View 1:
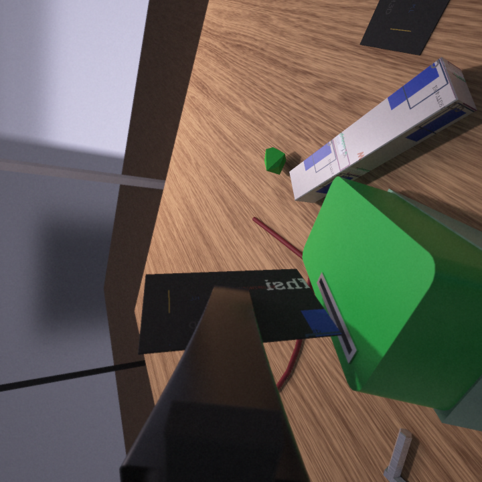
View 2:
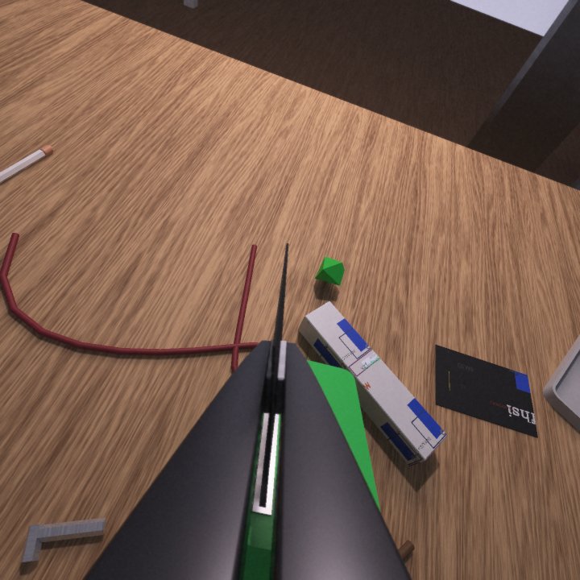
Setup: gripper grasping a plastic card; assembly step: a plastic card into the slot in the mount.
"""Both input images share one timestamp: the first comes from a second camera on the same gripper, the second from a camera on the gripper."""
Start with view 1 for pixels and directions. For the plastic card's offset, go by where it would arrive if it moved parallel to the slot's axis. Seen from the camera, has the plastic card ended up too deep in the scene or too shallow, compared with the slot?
Too deep
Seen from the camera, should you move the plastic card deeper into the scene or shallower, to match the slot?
Shallower
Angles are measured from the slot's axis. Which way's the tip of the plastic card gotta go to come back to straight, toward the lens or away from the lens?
Toward
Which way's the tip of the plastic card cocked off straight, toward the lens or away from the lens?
Away
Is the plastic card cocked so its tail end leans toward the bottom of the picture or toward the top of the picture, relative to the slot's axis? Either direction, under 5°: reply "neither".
Down
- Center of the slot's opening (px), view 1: (332, 310)
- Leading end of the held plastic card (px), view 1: (316, 297)
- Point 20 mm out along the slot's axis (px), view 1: (295, 300)
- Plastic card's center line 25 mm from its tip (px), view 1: (270, 300)
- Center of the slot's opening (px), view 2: (268, 449)
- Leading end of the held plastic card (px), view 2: (273, 425)
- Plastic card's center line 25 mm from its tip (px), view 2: (275, 394)
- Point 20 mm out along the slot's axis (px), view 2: (278, 419)
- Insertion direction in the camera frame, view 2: [-0.26, 0.86, 0.43]
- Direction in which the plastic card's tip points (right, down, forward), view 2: [-0.06, 0.77, 0.63]
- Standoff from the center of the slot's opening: 7.2 mm
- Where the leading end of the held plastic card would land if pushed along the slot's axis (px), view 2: (269, 436)
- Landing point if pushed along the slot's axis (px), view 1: (329, 300)
